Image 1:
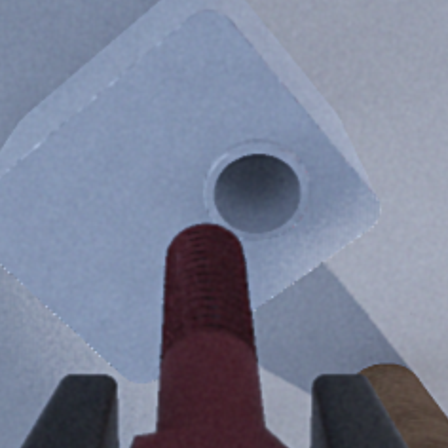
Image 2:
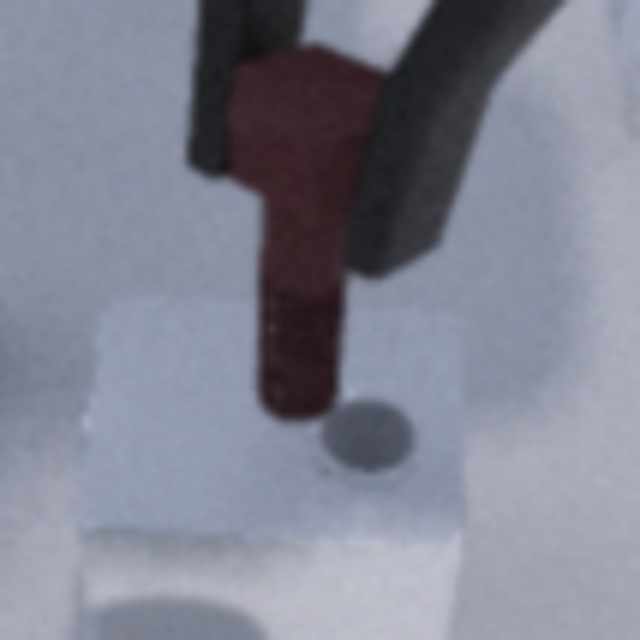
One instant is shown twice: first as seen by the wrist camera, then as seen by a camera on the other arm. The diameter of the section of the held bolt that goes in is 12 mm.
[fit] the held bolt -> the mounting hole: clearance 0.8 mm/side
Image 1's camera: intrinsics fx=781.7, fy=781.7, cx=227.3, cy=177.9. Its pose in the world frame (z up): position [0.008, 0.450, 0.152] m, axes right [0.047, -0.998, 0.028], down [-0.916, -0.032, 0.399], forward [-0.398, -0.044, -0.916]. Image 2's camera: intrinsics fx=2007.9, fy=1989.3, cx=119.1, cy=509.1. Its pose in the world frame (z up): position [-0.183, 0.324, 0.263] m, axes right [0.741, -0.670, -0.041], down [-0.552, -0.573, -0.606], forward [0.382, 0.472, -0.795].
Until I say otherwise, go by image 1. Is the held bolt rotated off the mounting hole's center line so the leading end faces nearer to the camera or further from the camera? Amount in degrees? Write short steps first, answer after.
If it were straight, the held bolt would be seen about 29° from end-on
It's seen about 30° from end-on
Its tail end leans 30 - 29 = 1° further from the camera, so its leading end points nearer to the camera
Final answer: nearer, 1°
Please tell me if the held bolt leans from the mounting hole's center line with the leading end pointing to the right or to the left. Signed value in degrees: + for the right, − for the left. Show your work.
Leading end at (205, 256)
30 mm back along its center line: (209, 390)
If it were straight, that would be at (205, 387)
The difference has a component of 3.5 px to the right
At about 8.86 px/mm, that's 3.5 / 8.86 = 0.4 mm
Its tail end leans asin(0.4 / 30) = 1° that way, so its leading end points to the left
Final answer: -1
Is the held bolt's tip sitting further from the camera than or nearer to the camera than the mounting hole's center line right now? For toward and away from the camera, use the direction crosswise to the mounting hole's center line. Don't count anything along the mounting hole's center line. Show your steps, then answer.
Image 1: leading end at (205, 256), mounting hole at (257, 194)
Image 2: leading end at (297, 393), mounting hole at (368, 435)
Let g be the gap along the axis, d the offset away from image 1's camera, and s the offset to the right in image 1
s ≈ -8.5 mm
In image 1 it looks 8.0 mm out along the axis: 0.42 g + 0.9 d + 0.08 s = 8.0
In image 2 it looks 5.0 mm out along the axis: 0.64 g - 0.65 d - 0.42 s = 5.0
Solving: g = 8.2 mm, d = 5.8 mm
Final answer: further
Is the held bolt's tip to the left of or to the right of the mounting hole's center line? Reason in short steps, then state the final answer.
Leading end at (205, 256), mounting hole at (257, 194)
Gap along the axis ≈ 8.1 mm
Pushed straight in, it lands at (205, 231)
Its miss has a component of 54.5 px to the left
Scale that way ≈ 6.42 px/mm
Offset = 54.5 / 6.42 = 8.5 mm
Final answer: left
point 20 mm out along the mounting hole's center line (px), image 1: (266, 258)
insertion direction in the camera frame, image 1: [-0.03, -0.40, 0.92]
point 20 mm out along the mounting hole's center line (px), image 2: (377, 341)
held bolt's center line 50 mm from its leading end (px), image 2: (310, 127)
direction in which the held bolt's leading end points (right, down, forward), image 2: [0.04, 0.59, 0.81]
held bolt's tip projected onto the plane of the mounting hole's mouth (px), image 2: (295, 430)
